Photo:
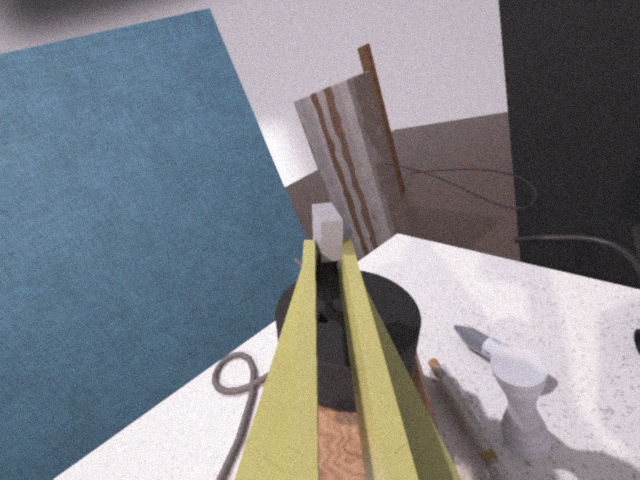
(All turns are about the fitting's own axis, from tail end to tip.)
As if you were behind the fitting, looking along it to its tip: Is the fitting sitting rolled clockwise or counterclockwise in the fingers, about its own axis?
Counterclockwise
